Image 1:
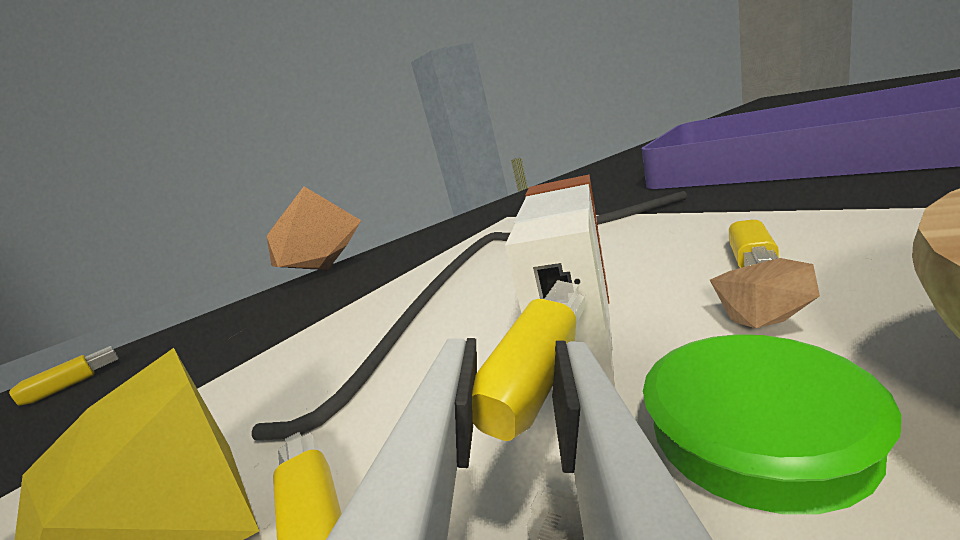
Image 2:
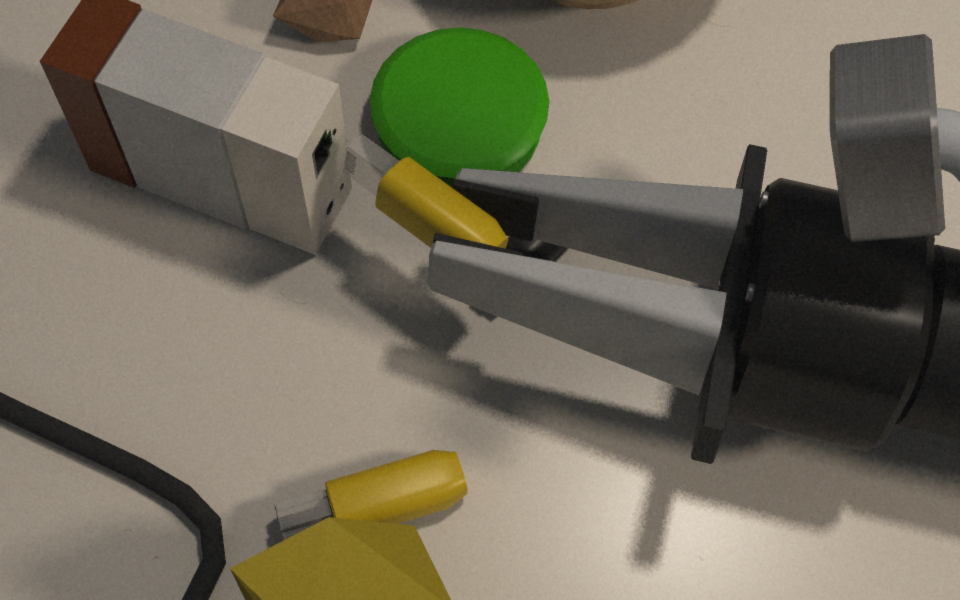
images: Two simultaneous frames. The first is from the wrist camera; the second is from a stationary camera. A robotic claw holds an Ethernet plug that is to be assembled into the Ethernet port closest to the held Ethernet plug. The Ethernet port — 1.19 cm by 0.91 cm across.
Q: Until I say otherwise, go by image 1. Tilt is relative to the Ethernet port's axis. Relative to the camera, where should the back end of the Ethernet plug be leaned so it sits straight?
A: Toward the camera
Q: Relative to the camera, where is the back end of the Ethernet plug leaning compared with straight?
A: Away from the camera
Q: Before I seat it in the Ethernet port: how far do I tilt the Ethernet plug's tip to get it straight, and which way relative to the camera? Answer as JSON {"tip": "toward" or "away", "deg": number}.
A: {"tip": "away", "deg": 5.4}
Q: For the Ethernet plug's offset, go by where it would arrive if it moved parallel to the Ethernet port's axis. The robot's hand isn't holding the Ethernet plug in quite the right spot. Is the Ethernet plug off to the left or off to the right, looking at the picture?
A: It's off to the right.
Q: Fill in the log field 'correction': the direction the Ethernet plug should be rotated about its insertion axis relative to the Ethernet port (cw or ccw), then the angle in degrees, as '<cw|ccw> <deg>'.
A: ccw 13.8
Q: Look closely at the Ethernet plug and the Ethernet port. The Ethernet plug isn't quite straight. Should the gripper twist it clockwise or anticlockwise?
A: anticlockwise
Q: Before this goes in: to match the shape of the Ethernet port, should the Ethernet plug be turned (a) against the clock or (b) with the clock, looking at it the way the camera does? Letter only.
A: a
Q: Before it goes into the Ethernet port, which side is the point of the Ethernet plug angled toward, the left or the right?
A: It's angled toward the right.
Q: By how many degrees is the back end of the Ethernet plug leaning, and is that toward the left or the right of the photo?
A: 14.8°, toward the left.
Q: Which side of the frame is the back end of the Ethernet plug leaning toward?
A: Left
